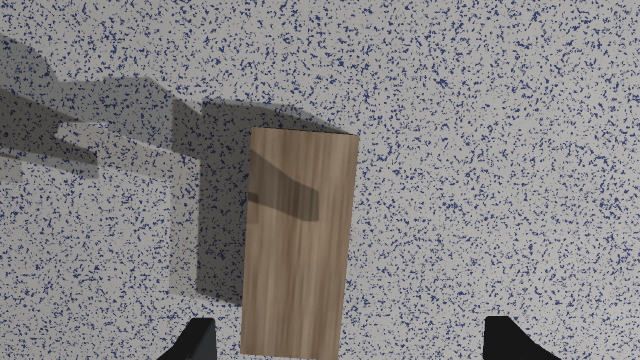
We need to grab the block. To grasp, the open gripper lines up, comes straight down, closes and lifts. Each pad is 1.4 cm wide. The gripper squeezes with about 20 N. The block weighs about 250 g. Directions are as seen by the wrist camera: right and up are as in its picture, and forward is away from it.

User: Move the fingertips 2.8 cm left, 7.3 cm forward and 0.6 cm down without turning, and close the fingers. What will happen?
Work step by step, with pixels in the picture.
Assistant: Open fingertips: [204, 290] and [371, 289]
Their height above the table: 6.1 cm
Way in: clear.
Between the pads: nothing. They close 1.0 cm short of it.
Answer: The fingers miss it, and close on air.
